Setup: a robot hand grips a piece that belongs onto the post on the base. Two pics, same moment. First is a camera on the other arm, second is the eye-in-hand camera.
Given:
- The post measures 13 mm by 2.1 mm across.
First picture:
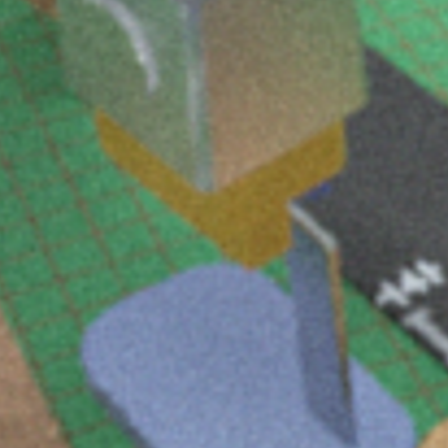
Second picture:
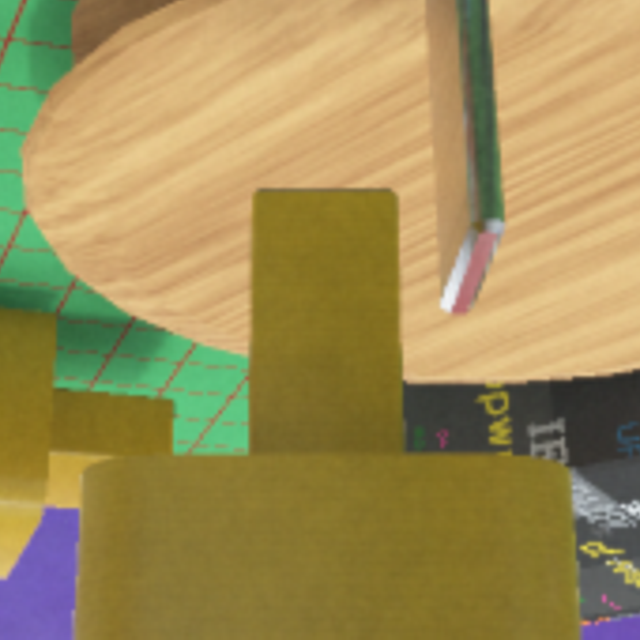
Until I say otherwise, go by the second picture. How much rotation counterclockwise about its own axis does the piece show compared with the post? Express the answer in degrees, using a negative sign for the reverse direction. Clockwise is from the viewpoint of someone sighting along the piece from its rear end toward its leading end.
6
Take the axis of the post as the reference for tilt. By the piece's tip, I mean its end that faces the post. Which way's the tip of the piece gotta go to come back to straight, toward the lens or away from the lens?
Away
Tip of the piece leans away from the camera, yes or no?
No
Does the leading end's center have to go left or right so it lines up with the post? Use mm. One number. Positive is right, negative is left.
8.6
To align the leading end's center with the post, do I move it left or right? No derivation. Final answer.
Right
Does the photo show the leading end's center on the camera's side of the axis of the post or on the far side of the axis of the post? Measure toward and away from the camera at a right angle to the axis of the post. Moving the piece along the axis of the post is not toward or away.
Camera's side
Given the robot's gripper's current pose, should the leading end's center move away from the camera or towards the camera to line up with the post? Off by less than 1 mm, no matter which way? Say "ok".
Away
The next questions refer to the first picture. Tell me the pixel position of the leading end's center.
[231, 226]
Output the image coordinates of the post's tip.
[308, 222]
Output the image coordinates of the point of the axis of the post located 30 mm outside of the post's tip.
[289, 58]
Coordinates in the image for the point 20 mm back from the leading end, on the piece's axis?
[220, 125]
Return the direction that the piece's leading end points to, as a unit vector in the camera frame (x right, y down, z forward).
[-0.10, 0.74, 0.66]
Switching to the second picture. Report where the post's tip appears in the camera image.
[472, 275]
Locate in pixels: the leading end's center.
[325, 246]
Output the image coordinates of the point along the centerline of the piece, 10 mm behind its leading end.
[325, 422]
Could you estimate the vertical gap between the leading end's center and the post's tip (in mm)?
0.9
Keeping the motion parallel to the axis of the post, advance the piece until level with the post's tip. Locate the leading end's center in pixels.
[324, 231]
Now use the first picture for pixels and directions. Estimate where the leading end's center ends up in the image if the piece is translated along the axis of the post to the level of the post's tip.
[231, 231]
